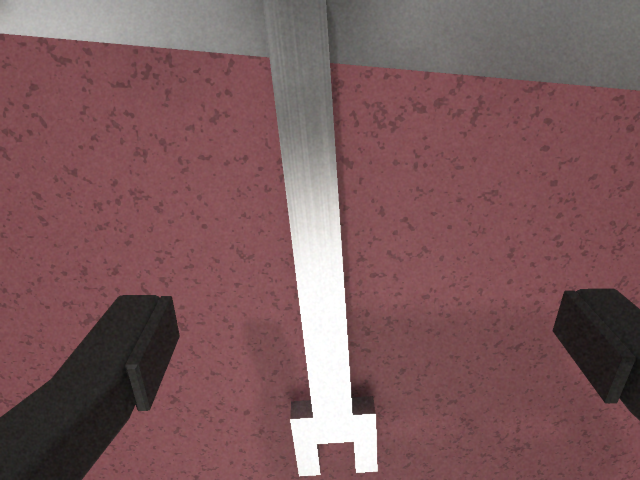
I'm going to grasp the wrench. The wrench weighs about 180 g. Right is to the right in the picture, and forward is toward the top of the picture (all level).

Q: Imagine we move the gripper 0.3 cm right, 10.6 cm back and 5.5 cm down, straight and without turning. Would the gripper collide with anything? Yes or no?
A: Yes
